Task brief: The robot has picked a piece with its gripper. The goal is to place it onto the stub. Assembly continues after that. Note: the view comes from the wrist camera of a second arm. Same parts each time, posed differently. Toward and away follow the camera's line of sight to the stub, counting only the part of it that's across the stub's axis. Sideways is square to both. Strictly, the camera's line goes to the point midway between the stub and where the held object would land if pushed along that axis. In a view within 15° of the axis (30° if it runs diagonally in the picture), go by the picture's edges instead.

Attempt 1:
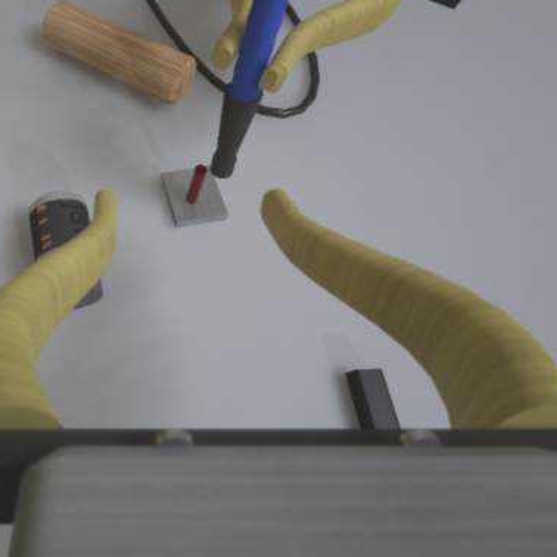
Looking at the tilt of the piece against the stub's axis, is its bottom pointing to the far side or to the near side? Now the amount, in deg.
7 degrees to the near side

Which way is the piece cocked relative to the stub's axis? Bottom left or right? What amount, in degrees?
4 degrees right
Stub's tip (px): (201, 169)
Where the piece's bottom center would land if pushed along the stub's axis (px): (220, 172)

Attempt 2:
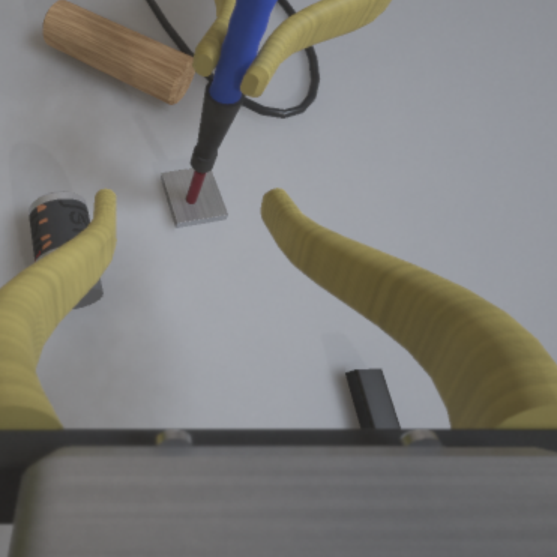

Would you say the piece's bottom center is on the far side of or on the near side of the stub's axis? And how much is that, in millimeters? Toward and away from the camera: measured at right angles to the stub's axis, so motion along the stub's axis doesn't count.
2 mm to the near side

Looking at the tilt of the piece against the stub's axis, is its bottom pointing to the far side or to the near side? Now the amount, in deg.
0 degrees

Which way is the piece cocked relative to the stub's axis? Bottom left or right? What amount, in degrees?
0 degrees
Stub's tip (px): (201, 169)
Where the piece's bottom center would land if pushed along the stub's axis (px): (198, 173)

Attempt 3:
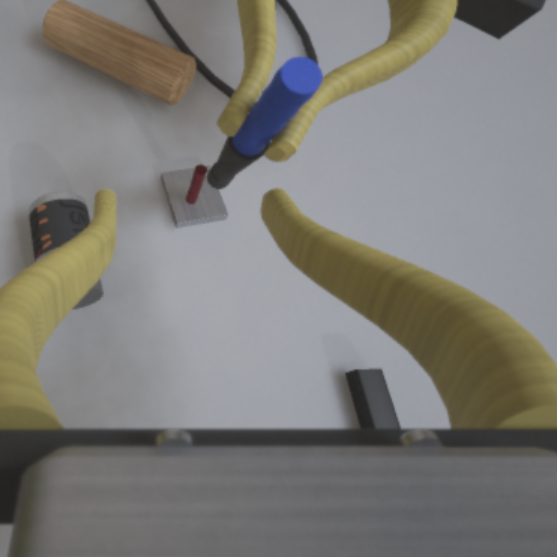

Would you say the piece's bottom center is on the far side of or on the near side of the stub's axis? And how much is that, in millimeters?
4 mm to the near side

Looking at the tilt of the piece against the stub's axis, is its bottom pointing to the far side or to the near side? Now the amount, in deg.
15 degrees to the far side

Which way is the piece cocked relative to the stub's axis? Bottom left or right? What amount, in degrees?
6 degrees left
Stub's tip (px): (201, 169)
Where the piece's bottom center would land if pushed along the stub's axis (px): (216, 182)

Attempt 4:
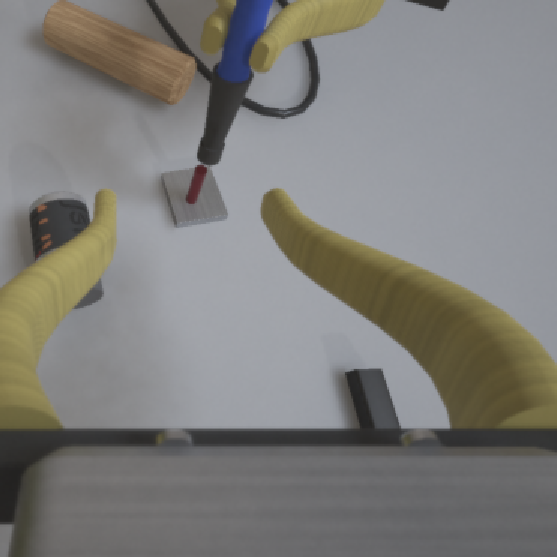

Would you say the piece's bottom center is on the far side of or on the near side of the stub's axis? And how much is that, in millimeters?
1 mm to the near side

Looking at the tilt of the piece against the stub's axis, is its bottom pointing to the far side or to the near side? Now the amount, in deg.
7 degrees to the near side
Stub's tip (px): (201, 169)
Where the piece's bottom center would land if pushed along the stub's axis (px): (203, 172)

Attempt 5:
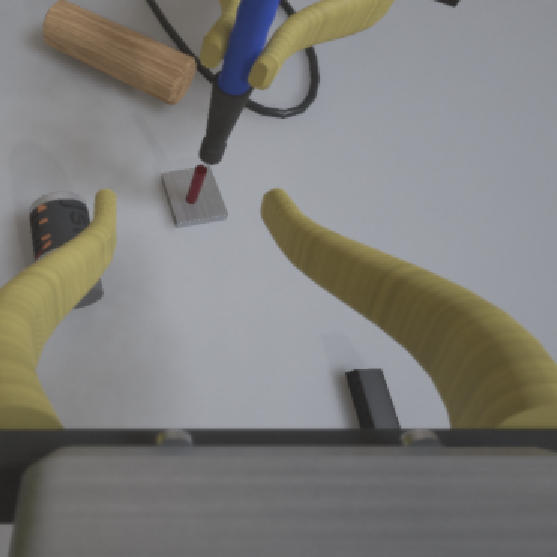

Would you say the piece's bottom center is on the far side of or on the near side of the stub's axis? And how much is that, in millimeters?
1 mm to the far side

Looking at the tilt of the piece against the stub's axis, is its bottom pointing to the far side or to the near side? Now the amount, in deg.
1 degree to the far side

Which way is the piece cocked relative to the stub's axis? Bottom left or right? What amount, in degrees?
1 degree right
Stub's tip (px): (201, 169)
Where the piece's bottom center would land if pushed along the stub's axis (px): (205, 169)

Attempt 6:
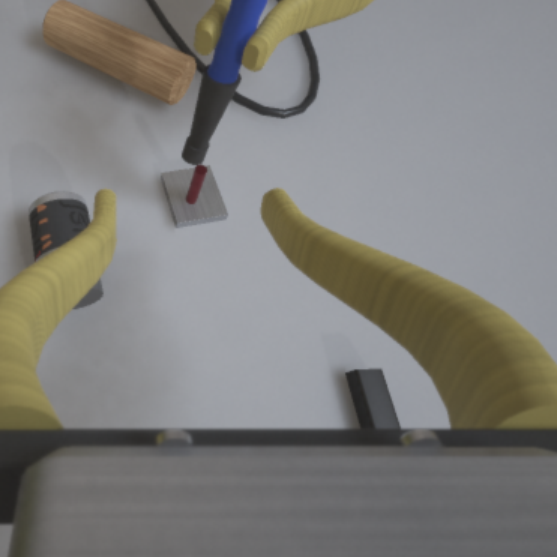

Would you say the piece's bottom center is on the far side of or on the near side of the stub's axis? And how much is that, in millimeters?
1 mm to the far side

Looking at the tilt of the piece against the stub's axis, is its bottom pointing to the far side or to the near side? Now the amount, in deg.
10 degrees to the near side

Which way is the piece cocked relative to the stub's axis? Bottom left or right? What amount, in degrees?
2 degrees left
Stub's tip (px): (201, 169)
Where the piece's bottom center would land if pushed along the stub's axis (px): (190, 164)

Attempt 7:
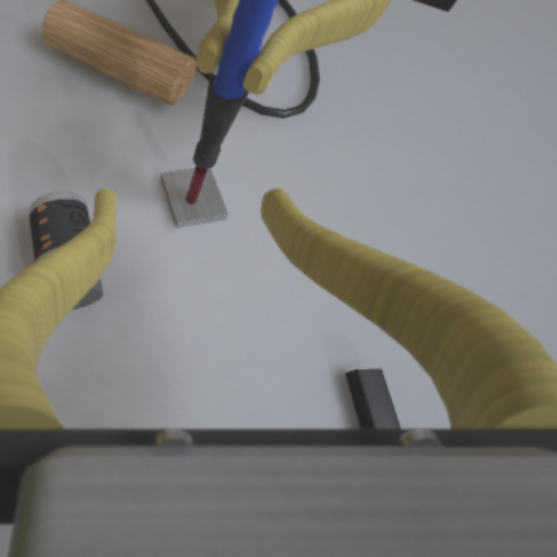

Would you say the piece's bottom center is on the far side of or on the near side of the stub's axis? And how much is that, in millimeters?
0 mm

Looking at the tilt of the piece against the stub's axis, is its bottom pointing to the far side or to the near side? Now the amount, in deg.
0 degrees

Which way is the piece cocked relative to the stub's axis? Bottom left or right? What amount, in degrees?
0 degrees
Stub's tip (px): (201, 169)
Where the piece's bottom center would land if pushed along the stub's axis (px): (201, 169)

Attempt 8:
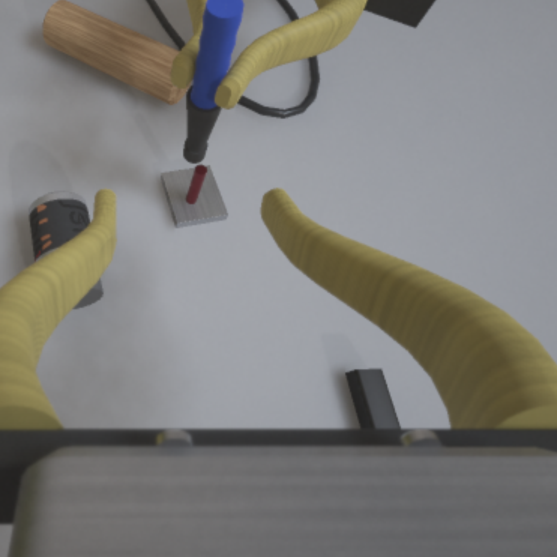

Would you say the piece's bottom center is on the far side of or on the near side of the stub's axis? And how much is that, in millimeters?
7 mm to the far side

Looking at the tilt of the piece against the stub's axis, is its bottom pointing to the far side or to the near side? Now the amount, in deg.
9 degrees to the far side

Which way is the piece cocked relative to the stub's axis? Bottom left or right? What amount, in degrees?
2 degrees right
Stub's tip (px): (201, 169)
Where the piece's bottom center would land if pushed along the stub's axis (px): (193, 155)
